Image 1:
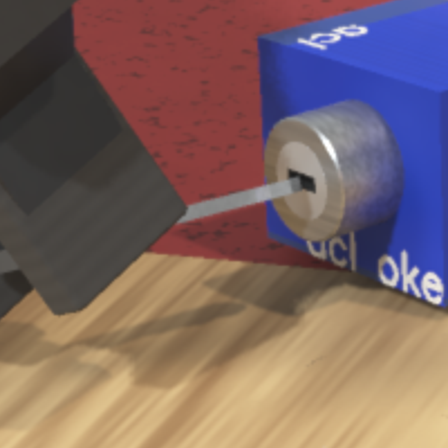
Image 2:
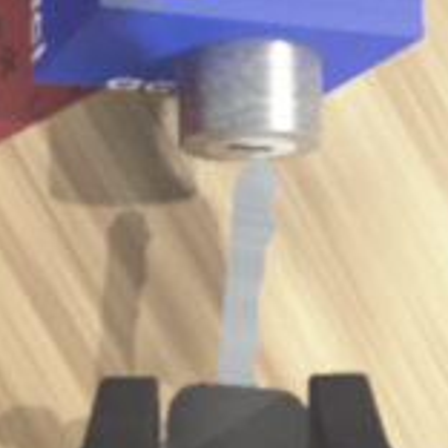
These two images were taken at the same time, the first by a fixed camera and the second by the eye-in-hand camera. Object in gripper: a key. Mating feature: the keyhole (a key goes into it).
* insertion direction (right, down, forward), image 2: [-0.01, -1.00, 0.08]
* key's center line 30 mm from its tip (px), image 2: (241, 380)
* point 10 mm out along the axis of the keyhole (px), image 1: (250, 196)
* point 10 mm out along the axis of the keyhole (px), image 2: (252, 220)
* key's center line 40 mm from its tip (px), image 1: (68, 244)
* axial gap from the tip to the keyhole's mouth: 1.9 mm
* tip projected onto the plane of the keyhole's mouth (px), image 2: (259, 148)
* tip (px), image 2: (259, 161)
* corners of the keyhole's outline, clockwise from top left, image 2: (224, 148), (231, 144), (277, 147), (269, 151)
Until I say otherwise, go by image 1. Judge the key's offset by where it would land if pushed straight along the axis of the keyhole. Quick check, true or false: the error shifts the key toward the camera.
True
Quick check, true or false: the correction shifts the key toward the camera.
False
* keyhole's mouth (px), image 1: (301, 180)
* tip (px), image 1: (297, 184)
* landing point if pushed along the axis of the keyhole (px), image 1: (306, 181)
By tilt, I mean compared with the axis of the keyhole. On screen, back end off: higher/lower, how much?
Higher, 2°
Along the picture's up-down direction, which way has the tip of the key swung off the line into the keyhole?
Downward
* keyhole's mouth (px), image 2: (250, 147)
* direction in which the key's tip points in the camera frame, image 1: [0.84, -0.27, 0.46]
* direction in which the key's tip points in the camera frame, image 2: [0.09, -0.99, 0.11]
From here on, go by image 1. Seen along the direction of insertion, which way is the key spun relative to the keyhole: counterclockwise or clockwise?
It's spun counterclockwise.
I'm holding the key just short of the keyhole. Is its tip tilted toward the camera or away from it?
Toward the camera.
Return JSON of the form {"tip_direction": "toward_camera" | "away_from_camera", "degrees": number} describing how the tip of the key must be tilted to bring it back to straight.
{"tip_direction": "away_from_camera", "degrees": 6}
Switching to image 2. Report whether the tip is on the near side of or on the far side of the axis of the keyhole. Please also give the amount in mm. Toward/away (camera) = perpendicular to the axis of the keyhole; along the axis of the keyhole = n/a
far side, 0.4 mm
